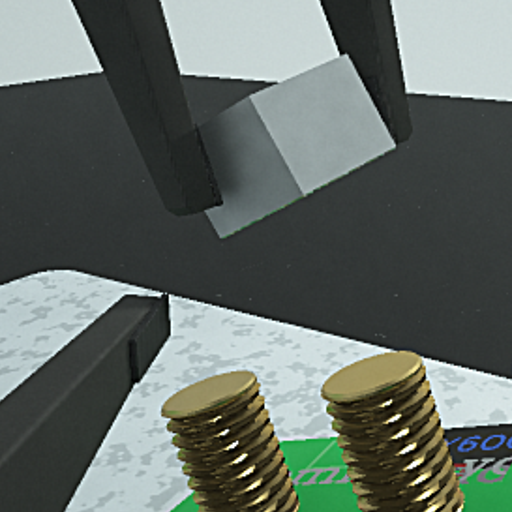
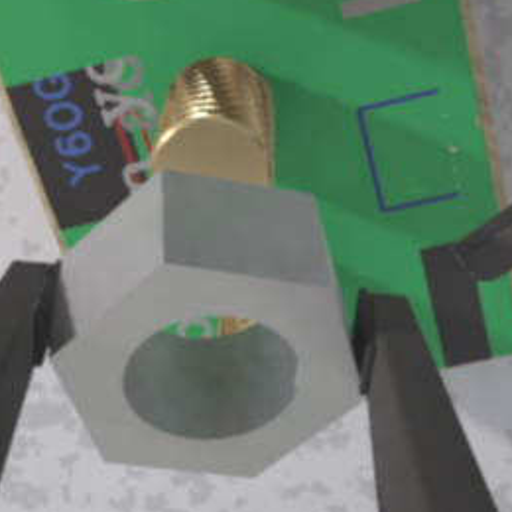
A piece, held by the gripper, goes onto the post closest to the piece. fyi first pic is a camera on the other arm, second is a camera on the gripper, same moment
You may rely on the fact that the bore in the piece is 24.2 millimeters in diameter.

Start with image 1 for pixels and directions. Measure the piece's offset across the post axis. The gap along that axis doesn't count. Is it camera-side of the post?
Yes.

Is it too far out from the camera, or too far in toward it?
Too far in toward the camera, 2 mm.

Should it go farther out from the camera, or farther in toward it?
Farther out from the camera, 2 mm.

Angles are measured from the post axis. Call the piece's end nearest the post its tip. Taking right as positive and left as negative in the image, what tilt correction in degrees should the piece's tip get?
-11°

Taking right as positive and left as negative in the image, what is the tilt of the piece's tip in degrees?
11°

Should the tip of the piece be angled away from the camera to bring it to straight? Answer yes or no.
yes

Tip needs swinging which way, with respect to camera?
Away from the camera.

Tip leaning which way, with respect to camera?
Toward the camera.
